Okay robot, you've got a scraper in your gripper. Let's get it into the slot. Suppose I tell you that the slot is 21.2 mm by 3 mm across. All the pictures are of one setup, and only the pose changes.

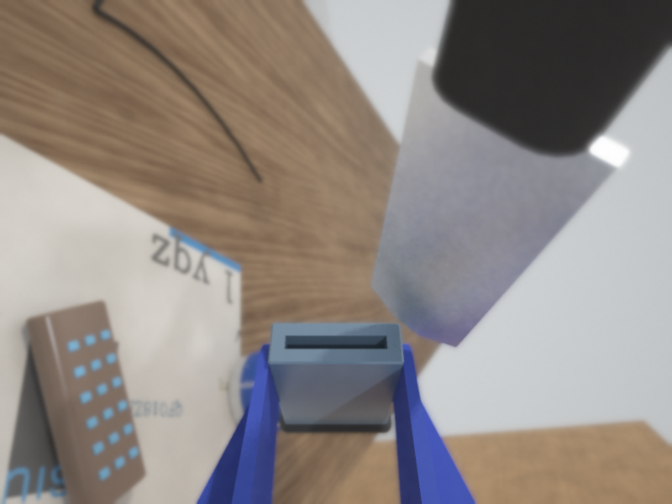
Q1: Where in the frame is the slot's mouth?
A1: (335, 342)

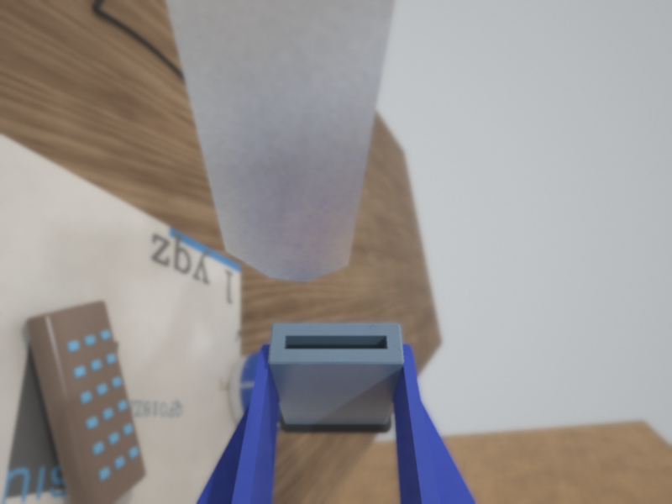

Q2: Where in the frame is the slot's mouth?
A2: (335, 342)

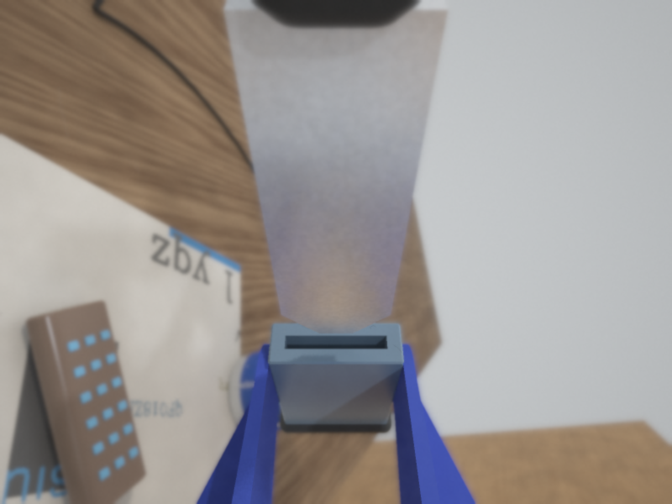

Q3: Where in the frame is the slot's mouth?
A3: (335, 342)

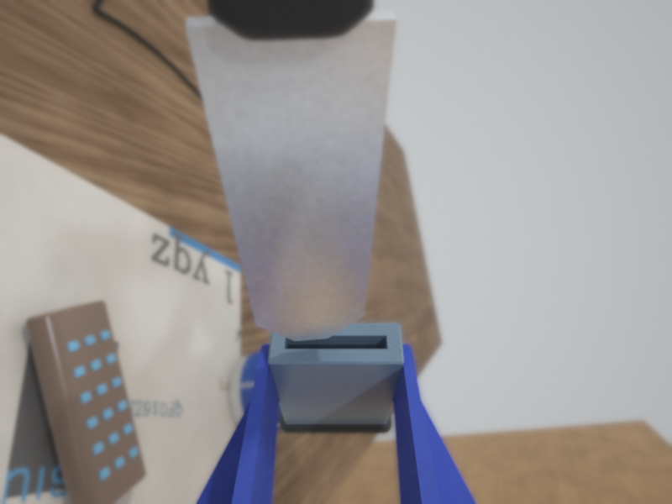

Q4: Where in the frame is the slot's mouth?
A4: (335, 342)

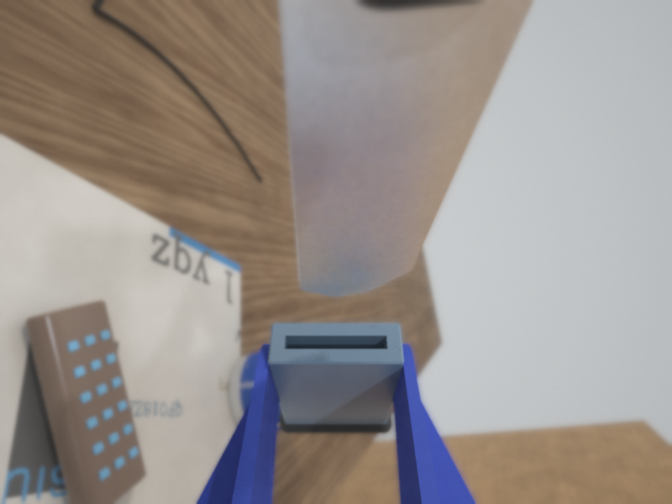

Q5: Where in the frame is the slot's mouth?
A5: (335, 342)

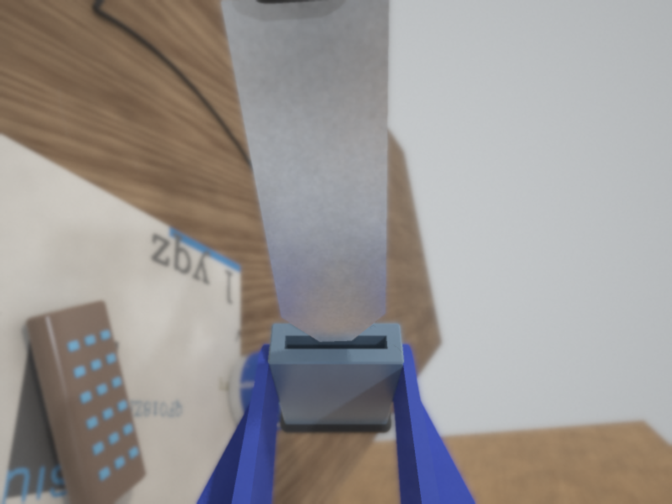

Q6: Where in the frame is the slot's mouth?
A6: (335, 342)

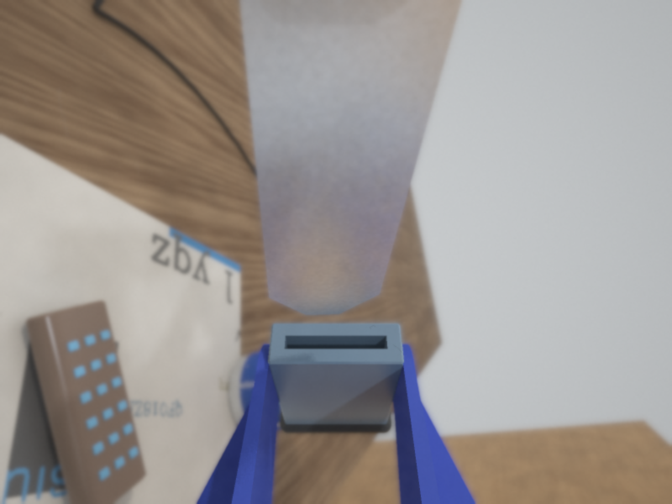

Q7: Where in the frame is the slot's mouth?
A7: (335, 342)

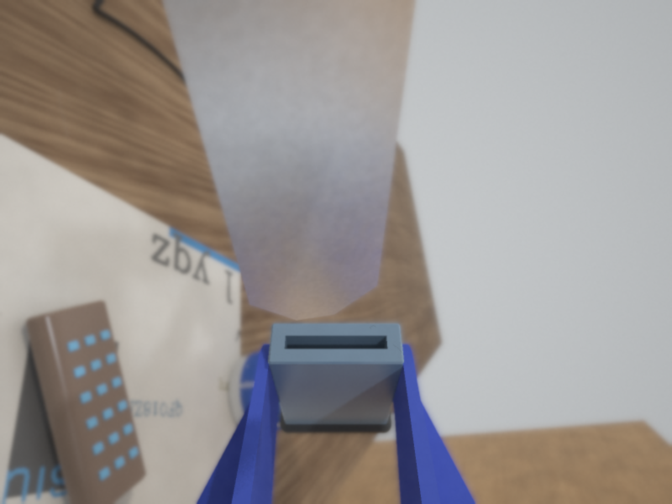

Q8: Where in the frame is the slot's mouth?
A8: (335, 342)
